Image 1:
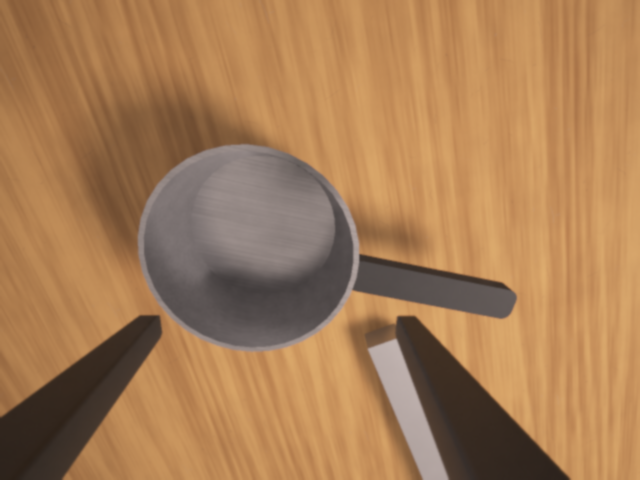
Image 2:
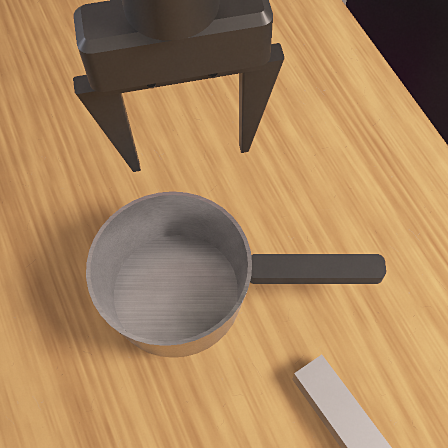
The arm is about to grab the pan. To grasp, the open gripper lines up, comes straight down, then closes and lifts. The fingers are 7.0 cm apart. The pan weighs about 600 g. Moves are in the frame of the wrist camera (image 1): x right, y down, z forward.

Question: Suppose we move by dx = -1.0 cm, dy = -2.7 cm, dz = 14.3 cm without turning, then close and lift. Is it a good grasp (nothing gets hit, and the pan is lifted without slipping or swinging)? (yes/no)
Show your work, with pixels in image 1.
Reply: Open fingertips: (237, 236) and (338, 237)
Their height above the table: 4.5 cm
Way in: a finger hits the pan at (352, 254).
Answer: no

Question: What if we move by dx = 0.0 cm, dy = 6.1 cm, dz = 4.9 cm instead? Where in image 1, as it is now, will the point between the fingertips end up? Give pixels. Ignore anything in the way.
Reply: (292, 439)

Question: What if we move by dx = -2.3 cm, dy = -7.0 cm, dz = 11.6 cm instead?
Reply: (263, 168)

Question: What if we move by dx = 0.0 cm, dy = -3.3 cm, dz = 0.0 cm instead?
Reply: (279, 215)

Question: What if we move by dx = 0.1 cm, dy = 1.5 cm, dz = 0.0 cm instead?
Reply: (283, 376)

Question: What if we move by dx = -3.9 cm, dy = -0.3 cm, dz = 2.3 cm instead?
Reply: (180, 301)

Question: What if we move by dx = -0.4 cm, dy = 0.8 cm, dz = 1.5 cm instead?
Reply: (271, 337)

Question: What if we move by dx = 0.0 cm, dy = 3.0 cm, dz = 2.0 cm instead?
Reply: (285, 394)
